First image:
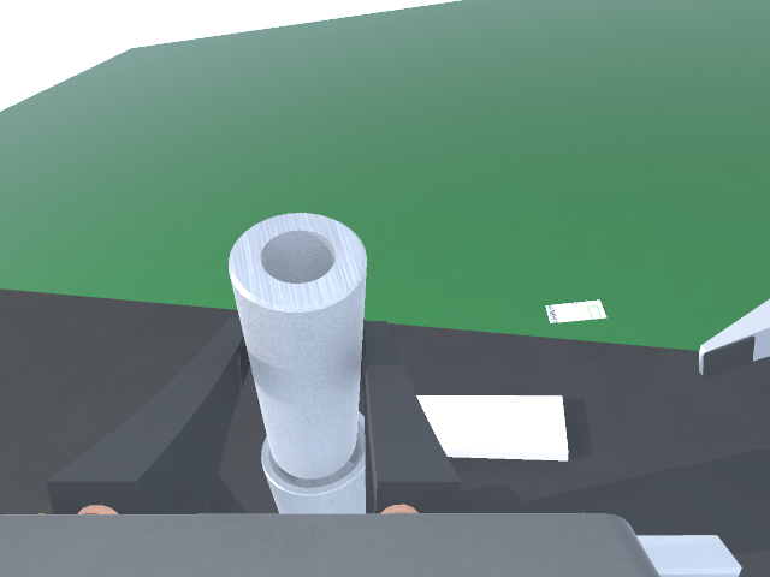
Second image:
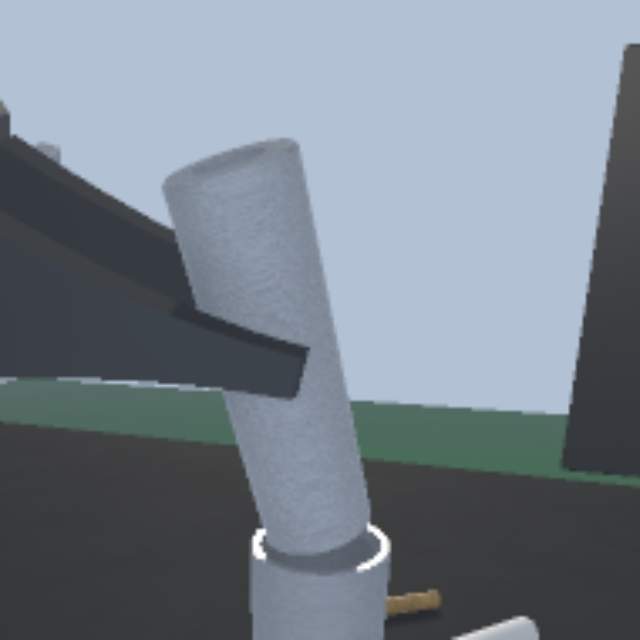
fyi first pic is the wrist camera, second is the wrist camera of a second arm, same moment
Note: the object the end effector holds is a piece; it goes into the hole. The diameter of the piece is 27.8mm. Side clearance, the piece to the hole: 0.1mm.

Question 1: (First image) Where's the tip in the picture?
[313, 436]
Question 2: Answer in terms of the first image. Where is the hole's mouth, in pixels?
[317, 444]
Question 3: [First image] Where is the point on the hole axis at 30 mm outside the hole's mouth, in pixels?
[301, 380]
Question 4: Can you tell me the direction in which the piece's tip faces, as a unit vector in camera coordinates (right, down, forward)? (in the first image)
[-0.07, 0.65, 0.76]
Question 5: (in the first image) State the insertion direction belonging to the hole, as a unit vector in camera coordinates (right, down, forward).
[0.08, 0.80, 0.59]
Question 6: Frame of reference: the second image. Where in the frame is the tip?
[317, 523]
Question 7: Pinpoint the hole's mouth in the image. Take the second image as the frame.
[320, 543]
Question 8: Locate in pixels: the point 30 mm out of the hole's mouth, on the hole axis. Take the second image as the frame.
[324, 429]
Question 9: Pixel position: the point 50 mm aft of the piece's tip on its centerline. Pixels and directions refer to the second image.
[270, 330]
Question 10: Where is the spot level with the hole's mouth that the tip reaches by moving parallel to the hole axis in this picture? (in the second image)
[317, 542]
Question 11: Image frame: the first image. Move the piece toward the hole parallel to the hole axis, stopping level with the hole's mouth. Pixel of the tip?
[315, 446]
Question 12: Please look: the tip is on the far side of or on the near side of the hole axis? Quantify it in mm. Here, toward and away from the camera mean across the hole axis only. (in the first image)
Near side, 1 mm
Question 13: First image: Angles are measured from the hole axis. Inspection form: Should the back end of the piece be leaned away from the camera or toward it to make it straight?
The back end should be leaned 14.8° away from the camera.
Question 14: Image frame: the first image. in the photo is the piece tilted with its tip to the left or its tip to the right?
left
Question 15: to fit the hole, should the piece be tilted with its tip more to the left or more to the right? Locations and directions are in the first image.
right
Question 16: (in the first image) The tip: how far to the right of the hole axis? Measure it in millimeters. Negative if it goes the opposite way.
-1
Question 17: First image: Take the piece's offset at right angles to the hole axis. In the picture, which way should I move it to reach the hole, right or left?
right
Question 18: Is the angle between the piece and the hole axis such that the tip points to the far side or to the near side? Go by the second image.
Far side
